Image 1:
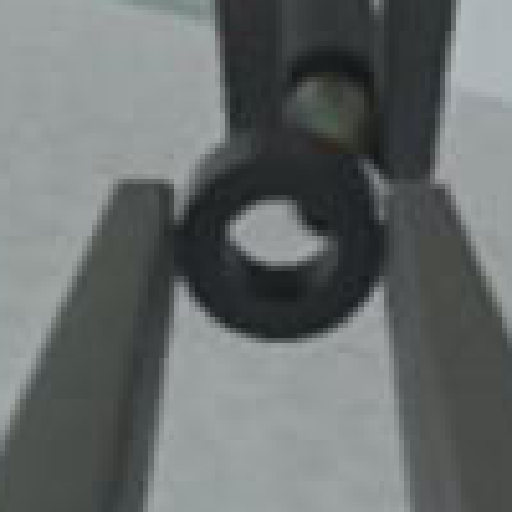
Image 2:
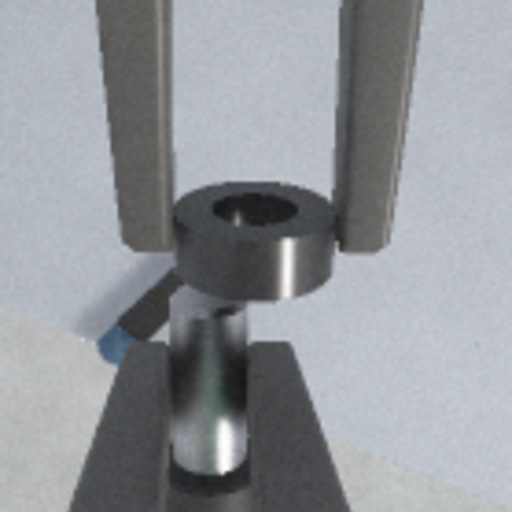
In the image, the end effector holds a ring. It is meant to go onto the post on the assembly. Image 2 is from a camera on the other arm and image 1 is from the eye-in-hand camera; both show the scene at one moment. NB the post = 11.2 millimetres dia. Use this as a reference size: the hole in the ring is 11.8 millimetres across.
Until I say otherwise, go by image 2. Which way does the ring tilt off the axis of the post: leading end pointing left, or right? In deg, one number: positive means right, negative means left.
0

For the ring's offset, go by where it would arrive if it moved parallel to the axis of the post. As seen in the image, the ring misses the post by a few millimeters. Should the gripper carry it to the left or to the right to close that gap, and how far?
To the left, 6.2 mm

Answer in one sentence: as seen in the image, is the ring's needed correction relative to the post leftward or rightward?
Its needed correction is leftward.

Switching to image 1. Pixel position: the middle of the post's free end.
[335, 202]

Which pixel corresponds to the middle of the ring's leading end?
[280, 216]

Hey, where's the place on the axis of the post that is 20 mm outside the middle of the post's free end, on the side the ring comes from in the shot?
[341, 286]

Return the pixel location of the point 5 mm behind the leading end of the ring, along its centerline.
[280, 236]

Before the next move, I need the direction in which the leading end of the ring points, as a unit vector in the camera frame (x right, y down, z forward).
[0.02, -0.39, 0.92]

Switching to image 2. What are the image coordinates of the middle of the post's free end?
[209, 294]

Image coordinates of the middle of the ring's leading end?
[253, 267]

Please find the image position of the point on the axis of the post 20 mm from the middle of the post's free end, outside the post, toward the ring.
[209, 157]

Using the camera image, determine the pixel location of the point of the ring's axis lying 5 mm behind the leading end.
[254, 234]

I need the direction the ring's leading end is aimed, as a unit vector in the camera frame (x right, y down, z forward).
[0.00, 0.89, 0.47]

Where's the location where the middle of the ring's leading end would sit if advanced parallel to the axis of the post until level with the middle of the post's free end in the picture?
[253, 294]

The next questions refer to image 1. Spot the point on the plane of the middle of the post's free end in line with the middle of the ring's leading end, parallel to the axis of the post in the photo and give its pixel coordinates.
[280, 200]

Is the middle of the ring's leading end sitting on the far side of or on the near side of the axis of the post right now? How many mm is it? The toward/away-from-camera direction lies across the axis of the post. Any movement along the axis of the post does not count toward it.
0.4 mm to the near side
